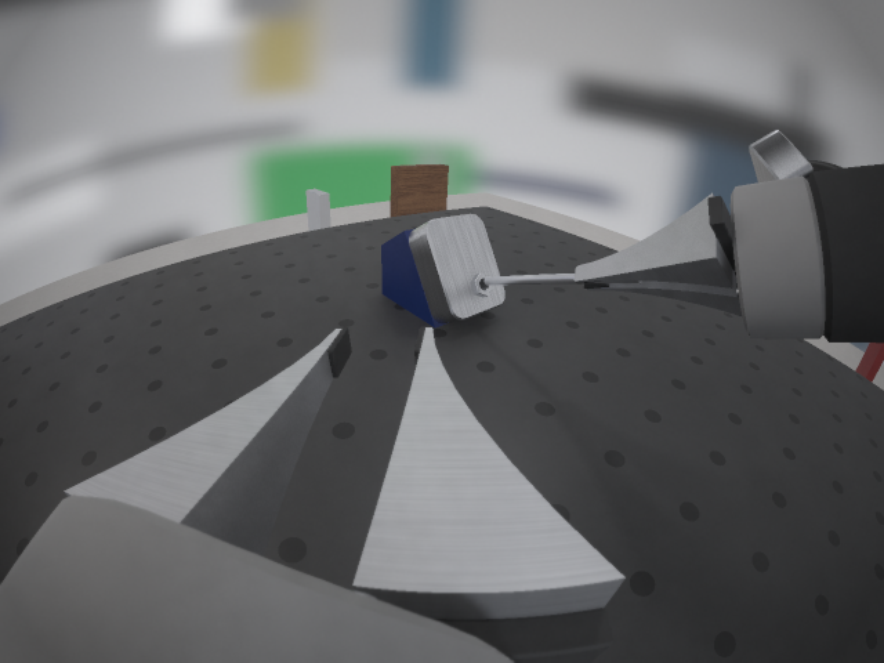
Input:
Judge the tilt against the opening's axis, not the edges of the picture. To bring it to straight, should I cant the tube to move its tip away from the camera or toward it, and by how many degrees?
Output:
Tip toward the camera, 5°

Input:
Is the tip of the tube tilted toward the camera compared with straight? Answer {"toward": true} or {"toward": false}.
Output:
{"toward": false}

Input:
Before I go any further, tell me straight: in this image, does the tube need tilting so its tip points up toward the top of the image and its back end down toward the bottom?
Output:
No

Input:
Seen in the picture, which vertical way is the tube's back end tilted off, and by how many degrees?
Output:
Down, 9°

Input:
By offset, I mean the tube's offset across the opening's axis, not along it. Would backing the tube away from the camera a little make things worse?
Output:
Yes

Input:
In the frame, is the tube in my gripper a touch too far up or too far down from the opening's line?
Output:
up

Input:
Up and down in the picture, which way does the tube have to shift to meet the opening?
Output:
Down

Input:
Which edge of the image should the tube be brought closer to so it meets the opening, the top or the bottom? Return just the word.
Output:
bottom
